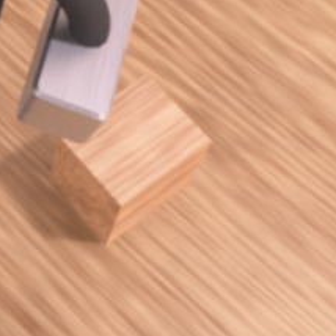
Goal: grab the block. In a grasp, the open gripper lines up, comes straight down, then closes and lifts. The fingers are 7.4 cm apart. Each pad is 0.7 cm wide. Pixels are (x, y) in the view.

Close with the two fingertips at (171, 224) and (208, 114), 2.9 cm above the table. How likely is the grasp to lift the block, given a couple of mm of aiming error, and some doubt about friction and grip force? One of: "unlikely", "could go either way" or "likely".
unlikely
